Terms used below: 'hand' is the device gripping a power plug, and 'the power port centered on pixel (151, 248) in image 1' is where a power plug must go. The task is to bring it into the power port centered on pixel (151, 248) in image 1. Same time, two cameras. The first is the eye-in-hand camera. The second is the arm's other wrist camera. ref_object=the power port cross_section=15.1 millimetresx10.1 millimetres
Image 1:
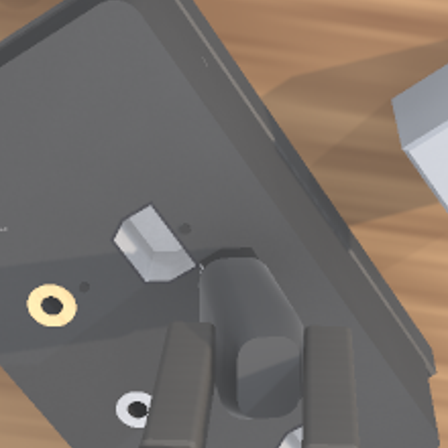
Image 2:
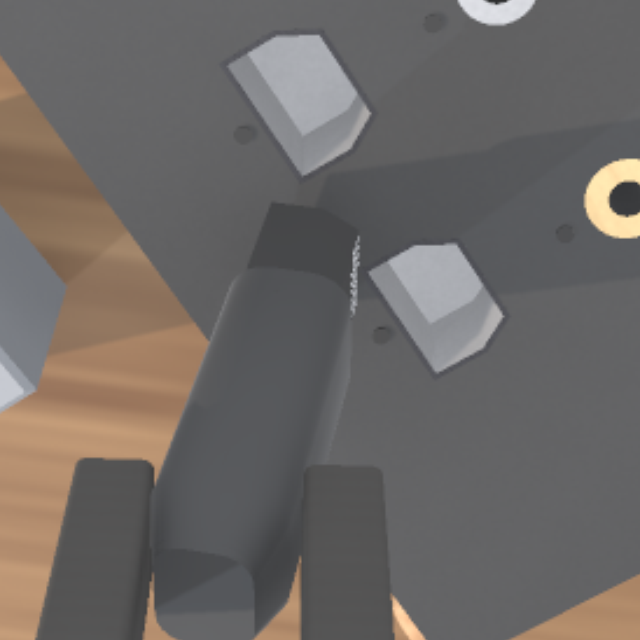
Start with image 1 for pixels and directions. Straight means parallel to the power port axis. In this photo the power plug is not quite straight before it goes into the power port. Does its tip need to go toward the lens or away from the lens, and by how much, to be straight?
Toward the lens, 16°
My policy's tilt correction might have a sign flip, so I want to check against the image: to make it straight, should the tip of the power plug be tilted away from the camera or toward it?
The tip should be tilted toward the camera.
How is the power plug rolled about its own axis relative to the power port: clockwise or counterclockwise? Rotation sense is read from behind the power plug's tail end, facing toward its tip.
Clockwise
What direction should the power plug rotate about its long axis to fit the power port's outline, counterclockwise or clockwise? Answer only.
Counterclockwise
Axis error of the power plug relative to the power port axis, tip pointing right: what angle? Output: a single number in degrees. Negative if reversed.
-8
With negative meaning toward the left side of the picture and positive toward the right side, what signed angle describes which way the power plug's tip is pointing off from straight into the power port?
-8°
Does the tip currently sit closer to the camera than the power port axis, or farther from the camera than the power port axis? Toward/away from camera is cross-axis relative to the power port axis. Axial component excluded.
Farther
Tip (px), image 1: [226, 285]
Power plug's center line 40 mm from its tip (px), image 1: [259, 357]
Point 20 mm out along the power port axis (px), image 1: [135, 302]
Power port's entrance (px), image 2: [441, 301]
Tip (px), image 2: [315, 259]
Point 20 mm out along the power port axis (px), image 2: [454, 390]
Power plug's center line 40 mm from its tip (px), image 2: [227, 527]
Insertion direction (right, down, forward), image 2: [0.01, -0.37, 0.93]
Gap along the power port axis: 3 mm
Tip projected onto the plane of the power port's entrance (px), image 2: [315, 249]
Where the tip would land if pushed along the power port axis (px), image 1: [227, 278]
